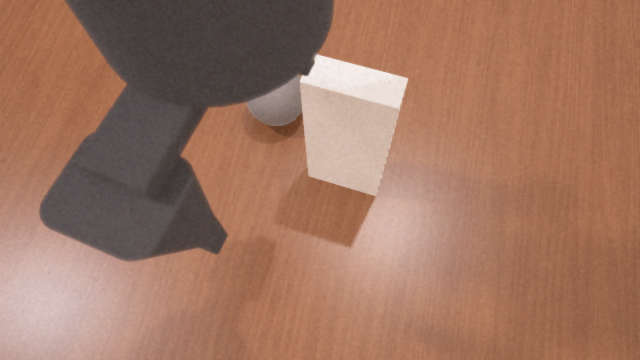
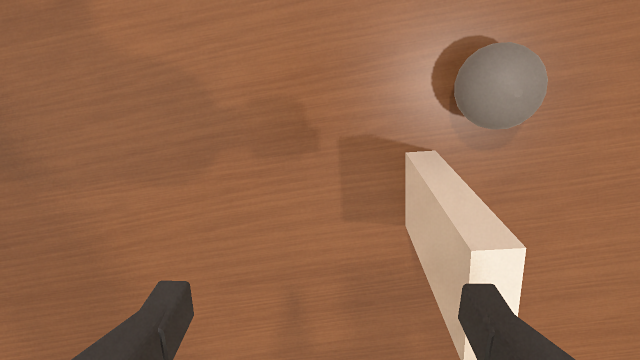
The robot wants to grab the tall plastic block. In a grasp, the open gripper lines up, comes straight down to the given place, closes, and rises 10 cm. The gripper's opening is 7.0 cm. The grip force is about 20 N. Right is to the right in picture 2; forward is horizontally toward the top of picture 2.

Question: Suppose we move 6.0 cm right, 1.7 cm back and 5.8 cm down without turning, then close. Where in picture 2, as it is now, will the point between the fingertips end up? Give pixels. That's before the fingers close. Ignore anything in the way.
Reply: [470, 246]

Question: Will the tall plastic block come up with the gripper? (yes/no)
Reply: yes

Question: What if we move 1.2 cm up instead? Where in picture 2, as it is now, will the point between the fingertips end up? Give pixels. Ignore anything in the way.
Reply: [325, 333]

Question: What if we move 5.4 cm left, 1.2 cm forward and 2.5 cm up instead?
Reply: [44, 328]

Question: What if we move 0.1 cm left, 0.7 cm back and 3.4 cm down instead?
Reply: [321, 254]

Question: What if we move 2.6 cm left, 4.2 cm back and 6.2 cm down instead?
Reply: [268, 288]

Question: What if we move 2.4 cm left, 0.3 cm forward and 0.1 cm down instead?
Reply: [235, 287]

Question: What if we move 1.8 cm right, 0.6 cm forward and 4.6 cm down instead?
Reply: [374, 206]
